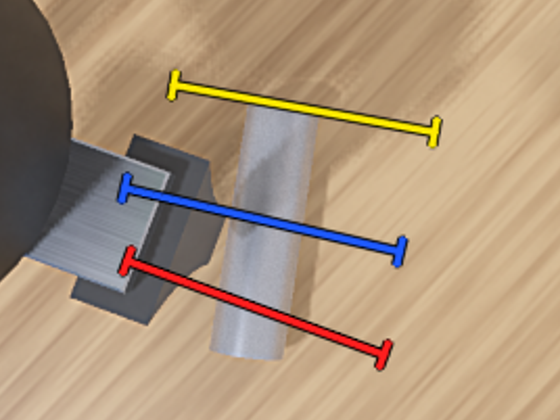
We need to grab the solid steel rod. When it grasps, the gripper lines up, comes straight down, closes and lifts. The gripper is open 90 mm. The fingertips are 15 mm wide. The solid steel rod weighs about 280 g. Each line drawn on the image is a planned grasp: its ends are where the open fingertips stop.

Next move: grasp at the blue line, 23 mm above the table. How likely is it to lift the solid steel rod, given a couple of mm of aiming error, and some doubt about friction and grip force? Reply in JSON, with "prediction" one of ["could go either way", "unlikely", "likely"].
{"prediction": "unlikely"}
